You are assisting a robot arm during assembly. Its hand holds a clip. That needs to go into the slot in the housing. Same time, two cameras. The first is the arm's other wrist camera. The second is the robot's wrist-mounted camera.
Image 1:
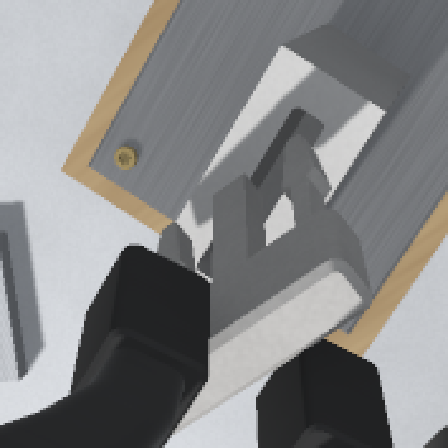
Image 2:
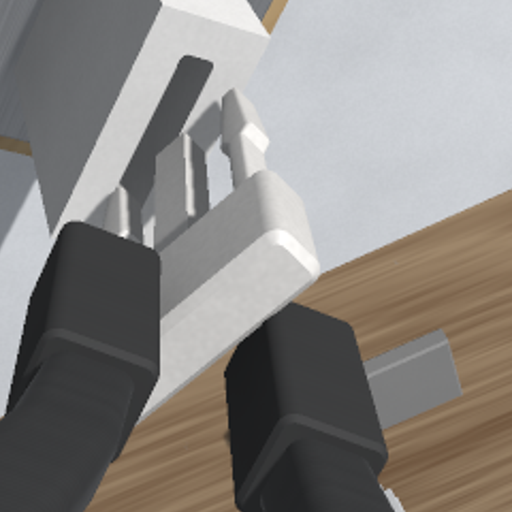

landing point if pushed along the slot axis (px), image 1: [241, 190]
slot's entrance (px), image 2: [158, 140]
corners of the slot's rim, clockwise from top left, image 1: [295, 104], [326, 124], [224, 287], [194, 268]
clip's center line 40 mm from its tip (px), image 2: [185, 320]
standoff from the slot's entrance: 2.5 mm
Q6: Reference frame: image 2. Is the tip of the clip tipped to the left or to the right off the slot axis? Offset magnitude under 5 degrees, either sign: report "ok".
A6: right
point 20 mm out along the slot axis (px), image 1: [229, 229]
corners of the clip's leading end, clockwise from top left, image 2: [106, 197], [234, 85], [255, 107], [128, 216]
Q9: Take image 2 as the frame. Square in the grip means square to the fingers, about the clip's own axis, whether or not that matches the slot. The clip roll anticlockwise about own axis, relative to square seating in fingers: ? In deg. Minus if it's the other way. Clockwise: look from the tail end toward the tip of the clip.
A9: -23
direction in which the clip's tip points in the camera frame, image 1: [0.00, -0.49, 0.87]
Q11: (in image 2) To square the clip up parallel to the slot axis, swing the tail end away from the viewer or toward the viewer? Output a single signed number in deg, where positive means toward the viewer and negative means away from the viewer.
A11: -14
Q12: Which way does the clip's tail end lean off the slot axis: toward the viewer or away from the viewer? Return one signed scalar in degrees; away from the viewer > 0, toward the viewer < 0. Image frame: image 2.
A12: -14
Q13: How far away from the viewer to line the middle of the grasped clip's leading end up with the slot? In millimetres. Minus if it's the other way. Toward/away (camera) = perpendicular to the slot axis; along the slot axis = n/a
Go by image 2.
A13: -1.4
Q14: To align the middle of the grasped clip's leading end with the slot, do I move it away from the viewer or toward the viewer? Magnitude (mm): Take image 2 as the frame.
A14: toward, 1.4 mm
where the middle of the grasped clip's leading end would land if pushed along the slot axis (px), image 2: [176, 142]
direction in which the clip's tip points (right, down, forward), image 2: [-0.02, -0.33, 0.95]
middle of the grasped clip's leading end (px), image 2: [180, 152]
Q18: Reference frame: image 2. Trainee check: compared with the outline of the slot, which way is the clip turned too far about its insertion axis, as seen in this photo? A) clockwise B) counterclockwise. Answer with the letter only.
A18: A
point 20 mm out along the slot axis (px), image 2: [194, 232]
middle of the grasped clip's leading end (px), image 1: [238, 194]
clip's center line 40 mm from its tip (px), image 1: [241, 337]
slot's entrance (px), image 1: [258, 198]
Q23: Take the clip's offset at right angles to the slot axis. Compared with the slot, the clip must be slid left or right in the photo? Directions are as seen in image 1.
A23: Right
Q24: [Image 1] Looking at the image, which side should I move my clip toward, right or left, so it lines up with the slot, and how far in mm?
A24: Right, 2.4 mm
